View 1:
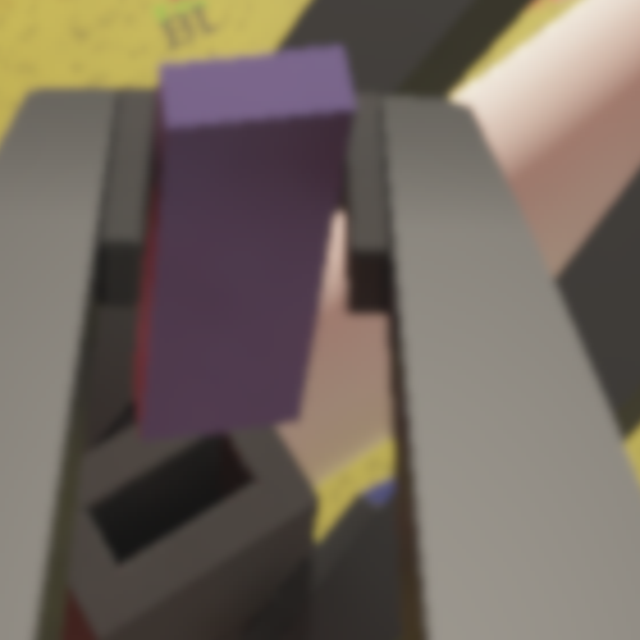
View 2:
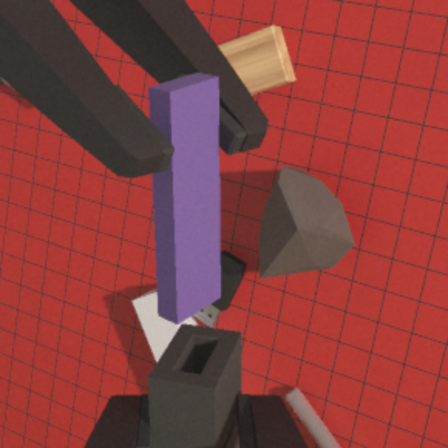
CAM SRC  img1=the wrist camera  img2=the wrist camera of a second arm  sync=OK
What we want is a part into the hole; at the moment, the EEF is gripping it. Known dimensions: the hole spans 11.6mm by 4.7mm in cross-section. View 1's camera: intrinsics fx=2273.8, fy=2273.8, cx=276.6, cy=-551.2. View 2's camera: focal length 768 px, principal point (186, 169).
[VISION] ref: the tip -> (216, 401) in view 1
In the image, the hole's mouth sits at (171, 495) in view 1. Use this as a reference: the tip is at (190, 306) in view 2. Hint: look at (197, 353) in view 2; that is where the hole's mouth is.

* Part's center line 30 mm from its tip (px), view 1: (245, 170)
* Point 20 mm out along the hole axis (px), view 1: (177, 370)
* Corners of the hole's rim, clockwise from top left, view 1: (85, 509), (221, 427), (255, 482), (118, 567)
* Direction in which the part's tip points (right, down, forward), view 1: [-0.08, 0.75, 0.65]
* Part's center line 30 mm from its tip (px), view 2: (185, 139)
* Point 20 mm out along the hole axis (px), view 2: (194, 251)
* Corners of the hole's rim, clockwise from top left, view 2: (194, 335), (218, 338), (200, 373), (174, 369)
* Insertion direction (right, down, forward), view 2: [0.02, 0.95, 0.32]
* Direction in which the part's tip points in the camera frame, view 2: [0.02, 0.93, 0.36]
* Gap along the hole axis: 11.3 mm
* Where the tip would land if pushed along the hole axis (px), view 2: (191, 364)
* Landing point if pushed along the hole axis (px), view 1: (211, 470)
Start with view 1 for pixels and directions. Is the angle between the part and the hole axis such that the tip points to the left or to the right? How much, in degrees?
Left, 1°
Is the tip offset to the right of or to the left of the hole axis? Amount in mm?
Right, 2.8 mm
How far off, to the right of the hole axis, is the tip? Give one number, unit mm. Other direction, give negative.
+2.8
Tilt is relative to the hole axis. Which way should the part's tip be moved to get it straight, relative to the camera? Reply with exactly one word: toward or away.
away
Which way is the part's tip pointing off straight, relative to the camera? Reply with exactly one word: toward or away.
toward
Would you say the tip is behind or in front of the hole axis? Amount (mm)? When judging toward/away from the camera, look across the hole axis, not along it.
Behind, 2.0 mm
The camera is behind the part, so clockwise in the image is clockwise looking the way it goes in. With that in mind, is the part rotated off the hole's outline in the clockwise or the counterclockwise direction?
It's rotated off in the clockwise direction.
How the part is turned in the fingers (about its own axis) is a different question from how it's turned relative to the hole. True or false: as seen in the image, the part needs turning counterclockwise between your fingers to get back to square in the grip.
False
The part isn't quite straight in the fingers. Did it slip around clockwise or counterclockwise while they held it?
It slipped around counterclockwise, 10 degrees.
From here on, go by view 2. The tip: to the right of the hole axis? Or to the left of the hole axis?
Left
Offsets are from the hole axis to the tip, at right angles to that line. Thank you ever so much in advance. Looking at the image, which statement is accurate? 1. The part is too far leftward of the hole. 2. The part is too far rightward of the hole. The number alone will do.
1
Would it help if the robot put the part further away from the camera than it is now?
Yes
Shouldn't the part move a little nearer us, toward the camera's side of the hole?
No
